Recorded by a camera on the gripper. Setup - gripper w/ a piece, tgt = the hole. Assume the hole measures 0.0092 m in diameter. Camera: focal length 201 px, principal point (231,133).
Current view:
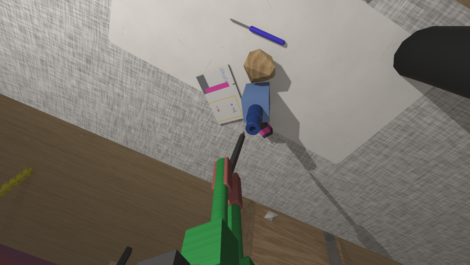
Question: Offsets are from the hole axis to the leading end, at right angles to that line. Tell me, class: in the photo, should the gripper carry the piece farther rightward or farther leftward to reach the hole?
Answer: It should carry it farther rightward.
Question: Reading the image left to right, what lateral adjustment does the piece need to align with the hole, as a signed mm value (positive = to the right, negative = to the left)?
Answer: +10.4 mm
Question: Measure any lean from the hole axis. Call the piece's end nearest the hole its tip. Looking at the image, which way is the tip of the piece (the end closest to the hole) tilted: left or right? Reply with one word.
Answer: right
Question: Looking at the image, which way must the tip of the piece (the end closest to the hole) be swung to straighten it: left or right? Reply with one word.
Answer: left
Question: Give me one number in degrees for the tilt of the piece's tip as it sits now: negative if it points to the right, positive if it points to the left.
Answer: -2°
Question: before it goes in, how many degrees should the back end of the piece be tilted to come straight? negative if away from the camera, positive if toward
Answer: -12°
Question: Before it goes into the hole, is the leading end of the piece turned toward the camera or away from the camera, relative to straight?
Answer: away
